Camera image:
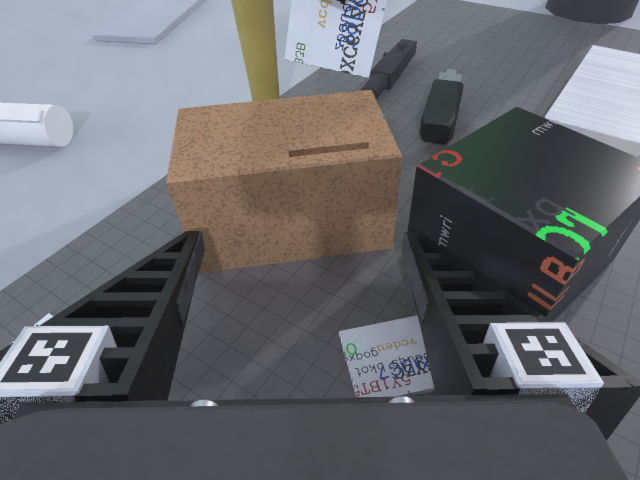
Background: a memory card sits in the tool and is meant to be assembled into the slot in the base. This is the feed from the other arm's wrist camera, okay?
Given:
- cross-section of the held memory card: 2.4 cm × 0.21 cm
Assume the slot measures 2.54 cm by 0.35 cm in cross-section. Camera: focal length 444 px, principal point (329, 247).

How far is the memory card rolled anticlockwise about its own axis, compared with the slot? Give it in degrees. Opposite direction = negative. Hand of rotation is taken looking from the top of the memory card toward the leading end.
-14
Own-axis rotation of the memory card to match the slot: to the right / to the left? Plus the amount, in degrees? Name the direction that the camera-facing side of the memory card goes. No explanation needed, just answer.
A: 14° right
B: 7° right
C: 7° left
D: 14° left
A
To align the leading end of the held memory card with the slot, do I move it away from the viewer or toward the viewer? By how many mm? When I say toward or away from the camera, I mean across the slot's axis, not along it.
toward, 6.4 mm
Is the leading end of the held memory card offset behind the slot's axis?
yes
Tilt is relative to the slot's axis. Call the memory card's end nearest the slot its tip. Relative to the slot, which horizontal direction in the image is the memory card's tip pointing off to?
Left
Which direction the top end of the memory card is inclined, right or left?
It is inclined to the right.
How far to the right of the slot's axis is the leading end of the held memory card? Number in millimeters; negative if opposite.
0.0
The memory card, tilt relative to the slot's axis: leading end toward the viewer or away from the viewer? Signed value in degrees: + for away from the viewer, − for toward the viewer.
-6
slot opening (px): (329, 149)
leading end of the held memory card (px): (327, 67)
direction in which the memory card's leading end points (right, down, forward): [-0.18, 0.76, 0.63]
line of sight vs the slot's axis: 56°
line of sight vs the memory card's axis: 73°
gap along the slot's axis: 22.7 mm
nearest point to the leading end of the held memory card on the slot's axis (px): (327, 78)
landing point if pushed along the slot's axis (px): (329, 138)
